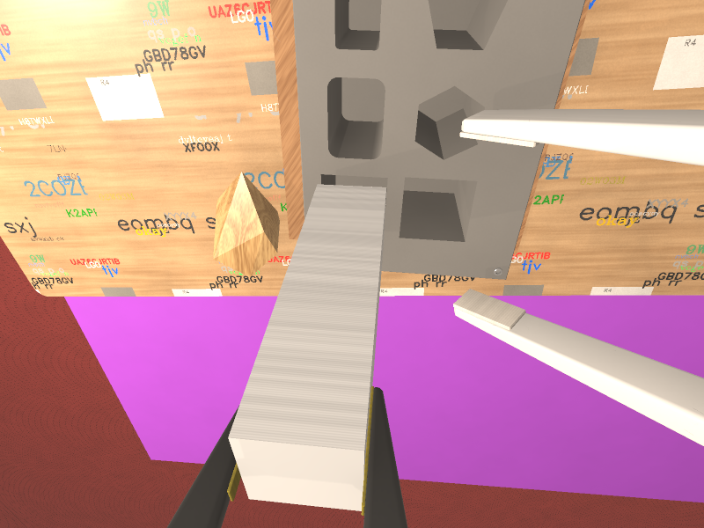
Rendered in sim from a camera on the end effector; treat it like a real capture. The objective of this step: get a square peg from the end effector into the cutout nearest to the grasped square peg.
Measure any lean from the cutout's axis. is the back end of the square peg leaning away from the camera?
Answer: yes
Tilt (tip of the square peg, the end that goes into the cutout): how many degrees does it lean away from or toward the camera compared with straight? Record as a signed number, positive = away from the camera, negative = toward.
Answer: -3°
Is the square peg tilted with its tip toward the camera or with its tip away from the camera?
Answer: It's tilted 3° with its tip toward the camera.
